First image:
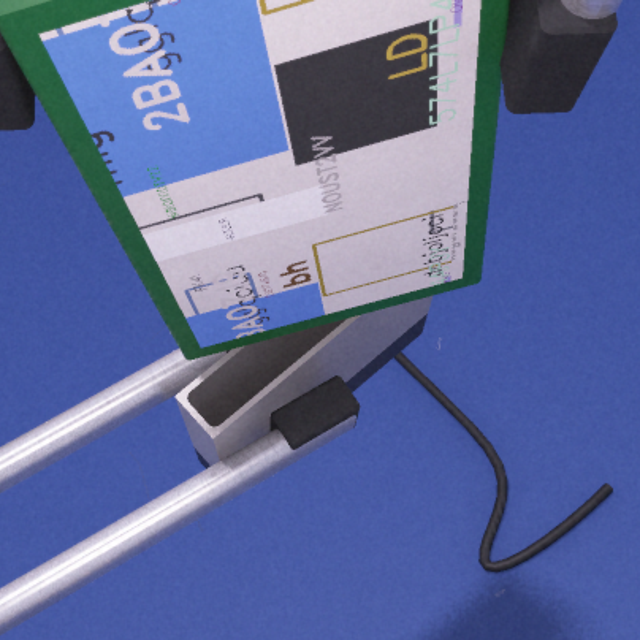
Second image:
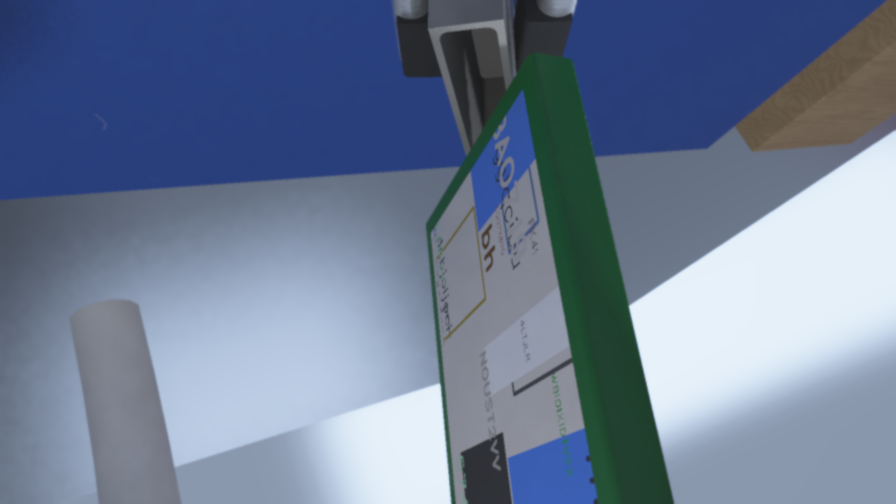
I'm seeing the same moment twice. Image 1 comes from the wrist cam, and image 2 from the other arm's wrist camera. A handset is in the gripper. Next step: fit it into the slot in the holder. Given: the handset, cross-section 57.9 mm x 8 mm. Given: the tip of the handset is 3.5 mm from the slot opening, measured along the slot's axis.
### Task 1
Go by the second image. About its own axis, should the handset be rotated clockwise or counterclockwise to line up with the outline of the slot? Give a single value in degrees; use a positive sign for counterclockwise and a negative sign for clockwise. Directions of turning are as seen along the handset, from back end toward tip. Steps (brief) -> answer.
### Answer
Across its tip, its midline runs from (470, 152) to (499, 155)
Matched to the slot, that would run from (470, 156) to (500, 151)
So it's rolled about 28° clockwise
Answer: 28
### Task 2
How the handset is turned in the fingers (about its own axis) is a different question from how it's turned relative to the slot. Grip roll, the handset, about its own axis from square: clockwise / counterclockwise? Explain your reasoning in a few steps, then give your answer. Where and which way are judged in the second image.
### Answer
Across its tip, its midline runs from (470, 152) to (499, 155)
Square in the fingers, that would run from (471, 151) to (498, 157)
So it's rolled about 10° counterclockwise
Answer: counterclockwise
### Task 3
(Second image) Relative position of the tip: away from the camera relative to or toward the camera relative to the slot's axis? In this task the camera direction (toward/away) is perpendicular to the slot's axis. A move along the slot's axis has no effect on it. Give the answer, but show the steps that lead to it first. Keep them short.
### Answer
The second image: tip at (485, 154), slot at (488, 131)
The first image: tip at (327, 306), slot at (314, 317)
Let g be the gap along the axis, d the offset away from the second image's camera, and s the offset to the right in the second image
s ≈ -0.8 mm
In the second image it looks 4.3 mm out along the axis: 0.85 g + 0.52 d = 4.3
In the first image it looks 2.5 mm across the axis (right is positive): 0.8 d - 0.61 s = 2.5
Solving: g = 3.5 mm, d = 2.5 mm
Answer: away
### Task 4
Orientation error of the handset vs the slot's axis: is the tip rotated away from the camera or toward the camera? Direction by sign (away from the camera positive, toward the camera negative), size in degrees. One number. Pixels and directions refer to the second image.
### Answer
4
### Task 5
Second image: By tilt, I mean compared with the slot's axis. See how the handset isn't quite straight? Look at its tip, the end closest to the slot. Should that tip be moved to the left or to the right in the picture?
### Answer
Right
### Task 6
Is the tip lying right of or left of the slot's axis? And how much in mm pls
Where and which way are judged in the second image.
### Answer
0.8 mm left
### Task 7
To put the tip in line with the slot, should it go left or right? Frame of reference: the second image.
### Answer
right
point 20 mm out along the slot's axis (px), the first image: (315, 272)
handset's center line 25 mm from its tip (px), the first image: (313, 240)
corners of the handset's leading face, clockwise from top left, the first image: (184, 330), (466, 254), (475, 281), (190, 357)
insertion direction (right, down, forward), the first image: [0.06, 0.32, 0.94]
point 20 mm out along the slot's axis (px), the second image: (491, 226)
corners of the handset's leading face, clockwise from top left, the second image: (532, 52), (566, 57), (453, 222), (429, 220)
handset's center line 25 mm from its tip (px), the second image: (501, 271)
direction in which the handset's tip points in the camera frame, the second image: [-0.09, -0.90, 0.42]
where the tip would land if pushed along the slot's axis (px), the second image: (484, 138)
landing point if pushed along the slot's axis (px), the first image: (327, 313)
